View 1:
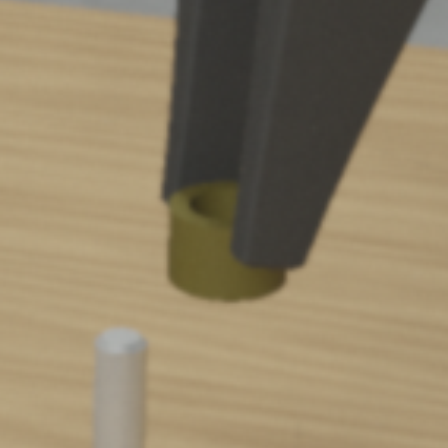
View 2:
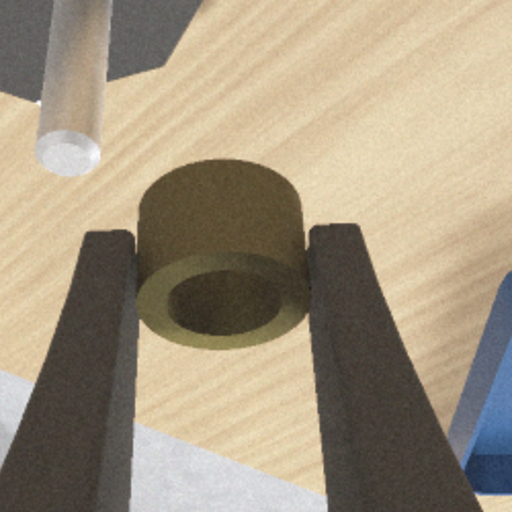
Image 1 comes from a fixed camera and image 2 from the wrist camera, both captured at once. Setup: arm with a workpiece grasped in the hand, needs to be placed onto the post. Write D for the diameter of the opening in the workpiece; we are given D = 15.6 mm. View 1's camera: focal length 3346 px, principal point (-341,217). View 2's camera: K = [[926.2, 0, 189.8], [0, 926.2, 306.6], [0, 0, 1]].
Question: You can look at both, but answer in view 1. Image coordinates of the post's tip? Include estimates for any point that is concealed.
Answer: (121,336)
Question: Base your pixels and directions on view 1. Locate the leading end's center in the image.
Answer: (227,278)
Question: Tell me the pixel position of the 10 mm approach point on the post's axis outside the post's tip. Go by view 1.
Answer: (122,291)
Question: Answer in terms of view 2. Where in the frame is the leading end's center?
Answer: (219,213)
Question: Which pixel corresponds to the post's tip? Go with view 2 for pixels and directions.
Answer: (66,160)
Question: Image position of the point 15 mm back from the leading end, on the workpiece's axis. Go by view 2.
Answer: (223,300)
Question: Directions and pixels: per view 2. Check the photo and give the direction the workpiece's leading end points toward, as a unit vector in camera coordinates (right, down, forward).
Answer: [-0.02, -0.83, 0.56]
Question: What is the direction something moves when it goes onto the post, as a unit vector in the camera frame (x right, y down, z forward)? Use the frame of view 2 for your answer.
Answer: [0.00, -0.83, 0.57]
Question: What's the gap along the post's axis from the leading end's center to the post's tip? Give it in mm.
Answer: 21.2 mm
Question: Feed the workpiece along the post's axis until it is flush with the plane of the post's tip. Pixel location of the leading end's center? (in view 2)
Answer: (217,108)
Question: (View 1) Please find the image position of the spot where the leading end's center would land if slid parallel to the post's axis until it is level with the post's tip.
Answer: (224,375)
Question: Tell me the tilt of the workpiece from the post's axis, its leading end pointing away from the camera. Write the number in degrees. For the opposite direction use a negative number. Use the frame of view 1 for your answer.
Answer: 1
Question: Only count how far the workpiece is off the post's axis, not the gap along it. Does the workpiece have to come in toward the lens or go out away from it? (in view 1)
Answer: out
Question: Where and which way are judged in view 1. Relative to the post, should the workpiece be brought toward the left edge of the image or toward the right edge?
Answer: It should be brought toward the left edge.
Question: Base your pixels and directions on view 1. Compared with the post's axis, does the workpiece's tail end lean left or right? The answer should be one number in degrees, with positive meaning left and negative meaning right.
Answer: 0
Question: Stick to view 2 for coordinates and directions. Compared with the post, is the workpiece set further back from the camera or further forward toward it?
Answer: Further forward
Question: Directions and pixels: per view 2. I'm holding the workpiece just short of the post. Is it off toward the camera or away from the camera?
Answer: It's off toward the camera.
